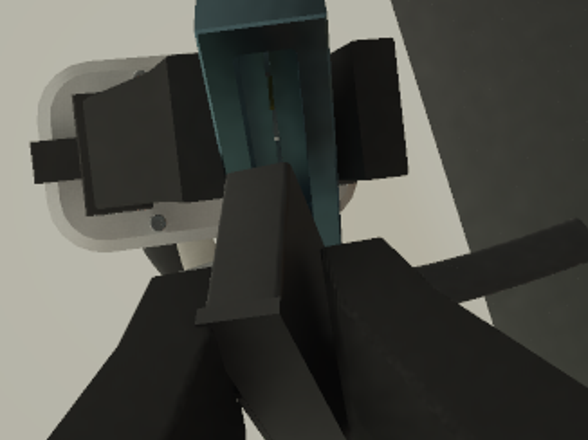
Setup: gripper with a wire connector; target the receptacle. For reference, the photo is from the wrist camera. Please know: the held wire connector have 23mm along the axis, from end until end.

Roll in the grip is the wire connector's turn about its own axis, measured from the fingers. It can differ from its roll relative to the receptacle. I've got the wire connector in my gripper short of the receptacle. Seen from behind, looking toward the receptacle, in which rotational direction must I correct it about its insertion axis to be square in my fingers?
Clockwise
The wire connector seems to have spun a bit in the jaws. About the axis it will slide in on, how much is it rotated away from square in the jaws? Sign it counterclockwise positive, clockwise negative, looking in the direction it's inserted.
12°
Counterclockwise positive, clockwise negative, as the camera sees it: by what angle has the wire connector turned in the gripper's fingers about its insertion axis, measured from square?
12°
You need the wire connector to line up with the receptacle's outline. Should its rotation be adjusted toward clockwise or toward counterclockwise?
It should be adjusted toward clockwise.
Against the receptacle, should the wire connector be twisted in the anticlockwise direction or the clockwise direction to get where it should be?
clockwise
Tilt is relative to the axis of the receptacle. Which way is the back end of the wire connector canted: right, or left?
It's canted left.
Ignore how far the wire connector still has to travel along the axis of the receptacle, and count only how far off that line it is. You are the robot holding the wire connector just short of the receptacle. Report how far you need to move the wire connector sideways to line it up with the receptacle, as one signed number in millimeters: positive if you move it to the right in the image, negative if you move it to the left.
-1.9 mm
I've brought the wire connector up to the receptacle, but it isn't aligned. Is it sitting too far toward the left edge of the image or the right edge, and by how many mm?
The right edge, 1.9 mm
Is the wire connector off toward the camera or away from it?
away
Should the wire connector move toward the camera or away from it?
toward
